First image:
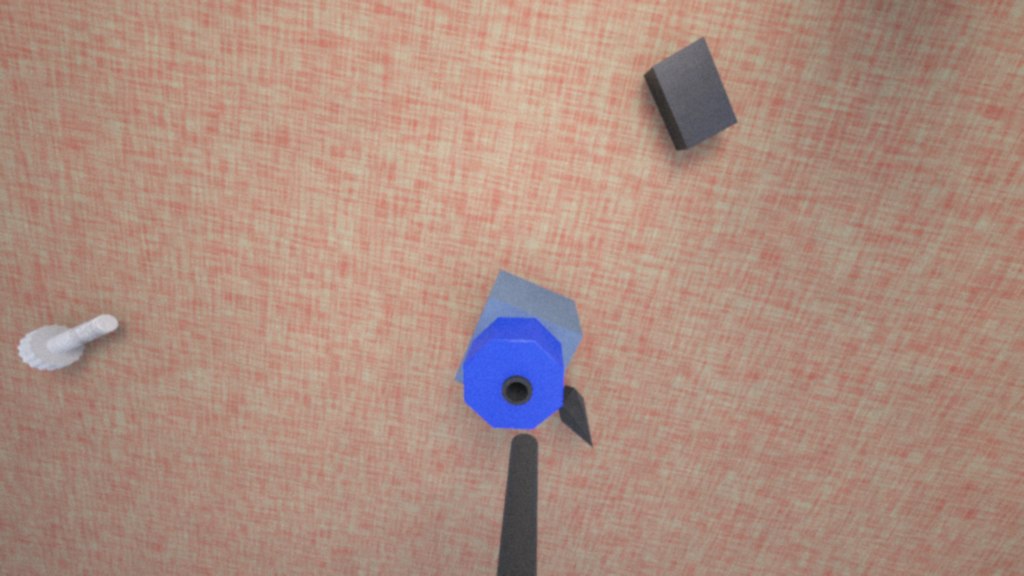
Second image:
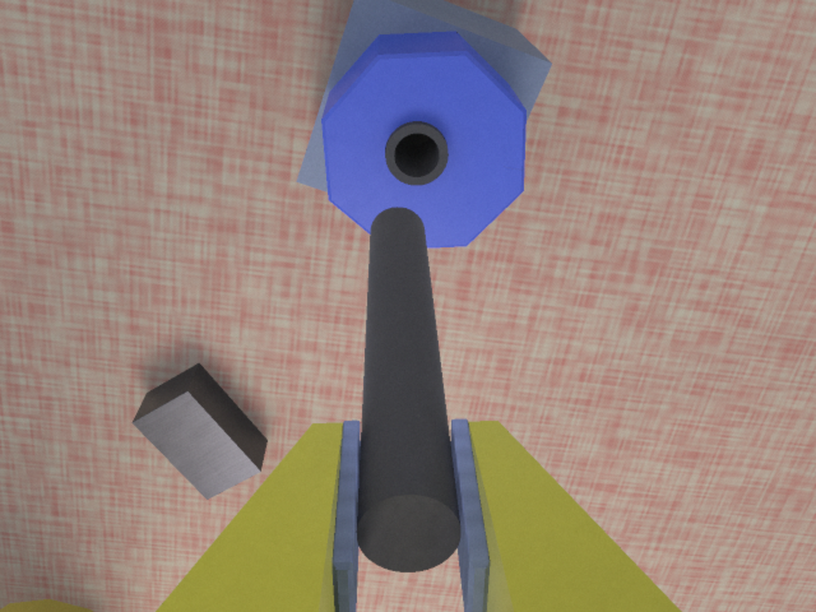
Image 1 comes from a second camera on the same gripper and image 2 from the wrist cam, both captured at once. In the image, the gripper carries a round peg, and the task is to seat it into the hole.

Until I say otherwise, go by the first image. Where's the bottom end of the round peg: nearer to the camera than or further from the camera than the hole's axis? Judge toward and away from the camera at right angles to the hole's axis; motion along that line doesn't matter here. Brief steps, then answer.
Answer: The first image: leading end at (524, 445), hole at (516, 391)
The second image: leading end at (397, 232), hole at (416, 155)
Let g be the gap along the axis, d the offset away from the first image's camera, and s the offset to the right in the first image
s ≈ 4.7 mm
In the first image it looks 17.4 mm out along the axis: 0.51 g + 0.86 d - 0.02 s = 17.4
In the second image it looks 12.6 mm out along the axis: 0.29 g - 0.94 d - 0.15 s = 12.6
Solving: g = 38.3 mm, d = -2.3 mm
Answer: nearer
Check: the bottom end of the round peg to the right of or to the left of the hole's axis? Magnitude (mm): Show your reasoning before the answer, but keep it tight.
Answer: Leading end at (524, 445), hole at (516, 391)
Gap along the axis ≈ 38.1 mm
Pushed straight in, it lands at (528, 388)
Its miss has a component of 10.7 px to the right
Scale that way ≈ 2.3 px/mm
Offset = 10.7 / 2.3 = 4.7 mm
Answer: right, 4.7 mm
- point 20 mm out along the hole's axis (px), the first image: (514, 418)
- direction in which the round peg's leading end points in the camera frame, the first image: [0.07, -0.28, 0.96]
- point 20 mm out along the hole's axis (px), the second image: (420, 186)
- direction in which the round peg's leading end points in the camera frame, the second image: [-0.02, -0.46, 0.89]
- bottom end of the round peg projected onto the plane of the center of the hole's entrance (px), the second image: (395, 165)
